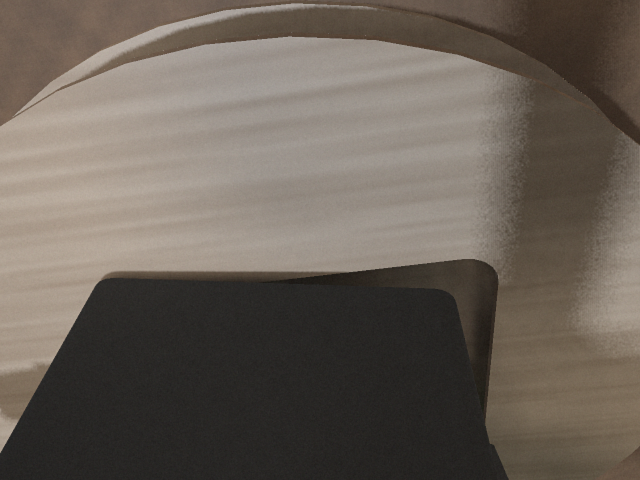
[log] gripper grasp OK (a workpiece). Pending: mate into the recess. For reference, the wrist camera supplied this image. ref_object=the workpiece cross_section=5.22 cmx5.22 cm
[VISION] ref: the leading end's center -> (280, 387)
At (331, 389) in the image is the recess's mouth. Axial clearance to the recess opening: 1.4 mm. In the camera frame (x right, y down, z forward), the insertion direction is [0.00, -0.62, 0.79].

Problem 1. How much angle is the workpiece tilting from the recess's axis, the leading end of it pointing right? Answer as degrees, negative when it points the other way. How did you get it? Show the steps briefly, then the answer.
Leading end at (280, 387)
10 mm back along its center line: (274, 442)
If it were straight, that would be at (277, 442)
The difference has a component of 2.8 px left
At about 6.34 px/mm, that's 2.8 / 6.34 = 0.4 mm
Its back end leans asin(0.4 / 10) = 2° that way, so its leading end points right
Answer: 2
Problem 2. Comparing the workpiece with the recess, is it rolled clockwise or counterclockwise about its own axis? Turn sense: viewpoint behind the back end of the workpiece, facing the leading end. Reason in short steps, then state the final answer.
Across its leading end, its midline runs from (138, 381) to (426, 393)
Matched to the recess, that would run from (145, 394) to (428, 379)
So it's rolled about 9° clockwise
Answer: clockwise
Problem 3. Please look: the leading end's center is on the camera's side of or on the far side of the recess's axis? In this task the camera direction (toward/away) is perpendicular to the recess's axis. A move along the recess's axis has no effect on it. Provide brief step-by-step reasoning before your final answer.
Leading end at (280, 387), recess at (331, 389)
Gap along the axis ≈ 1.4 mm
Pushed straight in, it lands at (281, 380)
Its miss has a component of 7.6 px towards the camera
Scale that way ≈ 3.36 px/mm
Offset = 7.6 / 3.36 = 2.3 mm
Answer: camera's side
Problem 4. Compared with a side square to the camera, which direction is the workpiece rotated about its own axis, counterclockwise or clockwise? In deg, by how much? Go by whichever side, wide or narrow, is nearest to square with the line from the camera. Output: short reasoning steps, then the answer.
Across its leading end, its midline runs from (138, 381) to (426, 393)
Square to the camera, that would run from (135, 371) to (423, 403)
So it's rolled about 7° counterclockwise
Answer: 7 deg counterclockwise
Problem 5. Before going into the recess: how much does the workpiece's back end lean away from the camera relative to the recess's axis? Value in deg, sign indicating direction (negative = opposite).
0
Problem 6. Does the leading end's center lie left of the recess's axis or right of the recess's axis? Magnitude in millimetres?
9.0 mm left
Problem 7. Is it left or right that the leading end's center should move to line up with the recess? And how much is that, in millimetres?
9.0 mm right
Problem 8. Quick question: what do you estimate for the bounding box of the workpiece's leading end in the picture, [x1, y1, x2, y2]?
[99, 277, 451, 465]
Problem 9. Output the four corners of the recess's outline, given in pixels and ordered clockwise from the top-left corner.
(123, 298), (501, 254), (482, 455), (224, 474)
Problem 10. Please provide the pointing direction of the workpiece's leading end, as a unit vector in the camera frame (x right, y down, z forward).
[0.05, -0.62, 0.78]
